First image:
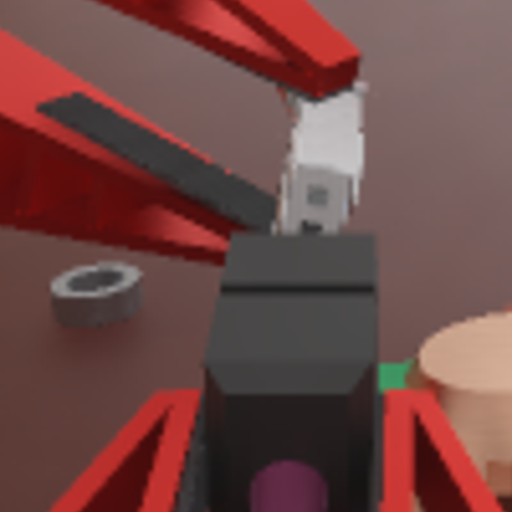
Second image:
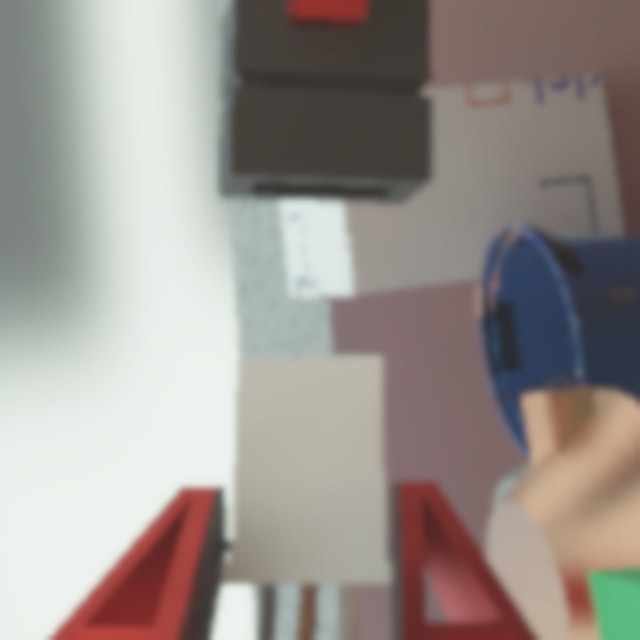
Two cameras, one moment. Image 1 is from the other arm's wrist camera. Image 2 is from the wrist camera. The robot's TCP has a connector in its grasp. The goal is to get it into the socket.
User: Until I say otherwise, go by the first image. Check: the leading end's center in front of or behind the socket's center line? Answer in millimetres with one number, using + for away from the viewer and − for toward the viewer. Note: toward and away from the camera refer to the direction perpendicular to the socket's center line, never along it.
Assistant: -1

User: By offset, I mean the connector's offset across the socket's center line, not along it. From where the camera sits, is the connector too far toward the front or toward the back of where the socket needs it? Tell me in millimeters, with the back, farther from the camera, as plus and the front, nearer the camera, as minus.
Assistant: -1 mm

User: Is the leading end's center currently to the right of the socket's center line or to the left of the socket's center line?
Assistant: left

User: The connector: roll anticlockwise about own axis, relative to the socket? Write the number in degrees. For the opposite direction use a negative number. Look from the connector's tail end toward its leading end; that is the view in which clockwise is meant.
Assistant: 13

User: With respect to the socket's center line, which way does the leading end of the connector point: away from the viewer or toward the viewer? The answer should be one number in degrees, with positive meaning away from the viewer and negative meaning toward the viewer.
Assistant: 0
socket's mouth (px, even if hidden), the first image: [306, 336]
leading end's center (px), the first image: [309, 232]
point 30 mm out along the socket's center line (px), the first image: [322, 192]
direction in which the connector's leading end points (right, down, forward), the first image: [0.00, 0.26, -0.97]
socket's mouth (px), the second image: [322, 190]
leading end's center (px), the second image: [311, 358]
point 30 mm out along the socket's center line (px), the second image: [319, 469]
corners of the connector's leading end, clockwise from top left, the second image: [236, 356], [383, 355], [383, 360], [243, 361]
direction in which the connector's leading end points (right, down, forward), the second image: [-0.01, -0.95, 0.32]
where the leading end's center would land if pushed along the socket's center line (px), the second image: [313, 189]
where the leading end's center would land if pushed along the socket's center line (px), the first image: [298, 326]
